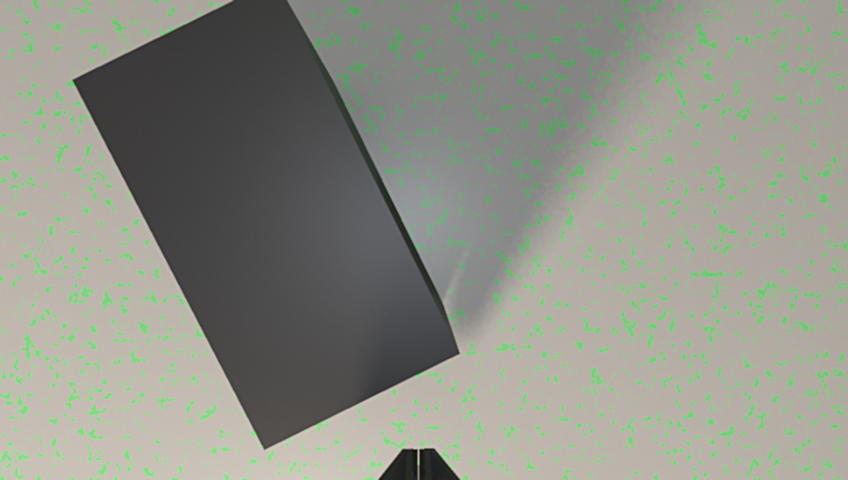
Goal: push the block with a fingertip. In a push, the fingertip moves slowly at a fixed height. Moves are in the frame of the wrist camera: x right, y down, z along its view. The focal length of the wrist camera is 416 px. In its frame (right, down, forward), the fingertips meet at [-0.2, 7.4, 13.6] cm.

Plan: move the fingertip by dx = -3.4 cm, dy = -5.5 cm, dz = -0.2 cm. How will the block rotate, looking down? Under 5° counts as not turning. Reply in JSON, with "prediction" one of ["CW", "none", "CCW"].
{"prediction": "CW"}

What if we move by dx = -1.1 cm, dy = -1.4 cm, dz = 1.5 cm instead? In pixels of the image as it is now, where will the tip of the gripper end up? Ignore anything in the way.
[388, 405]
